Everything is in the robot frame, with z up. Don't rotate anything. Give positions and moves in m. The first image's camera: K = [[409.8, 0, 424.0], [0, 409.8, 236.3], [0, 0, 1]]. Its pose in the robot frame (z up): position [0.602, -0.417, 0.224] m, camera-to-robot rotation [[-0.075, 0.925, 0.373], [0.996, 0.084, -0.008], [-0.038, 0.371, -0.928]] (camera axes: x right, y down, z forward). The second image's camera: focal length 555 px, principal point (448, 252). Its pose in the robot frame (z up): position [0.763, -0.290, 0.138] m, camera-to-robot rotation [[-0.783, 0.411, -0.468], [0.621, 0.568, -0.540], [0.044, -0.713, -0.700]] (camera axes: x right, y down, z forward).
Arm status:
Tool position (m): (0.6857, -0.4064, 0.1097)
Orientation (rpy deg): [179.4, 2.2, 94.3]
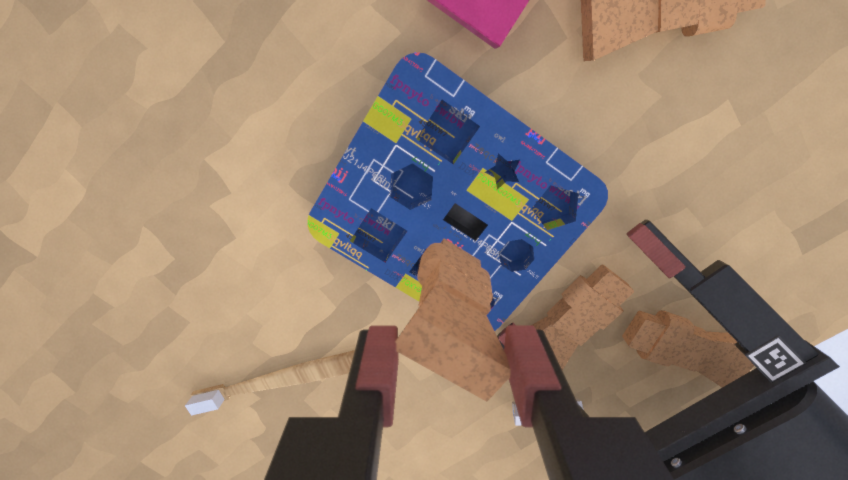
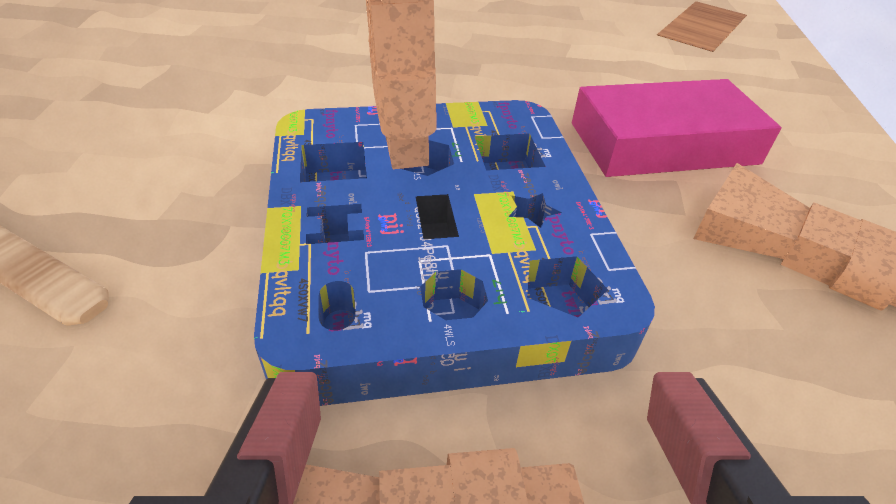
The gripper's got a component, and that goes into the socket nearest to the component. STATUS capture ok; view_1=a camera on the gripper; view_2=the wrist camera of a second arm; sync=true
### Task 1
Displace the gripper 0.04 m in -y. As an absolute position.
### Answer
(0.6857, -0.4464, 0.1097)
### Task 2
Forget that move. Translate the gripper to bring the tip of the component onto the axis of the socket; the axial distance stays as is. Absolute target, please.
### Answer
(0.6772, -0.4014, 0.1097)
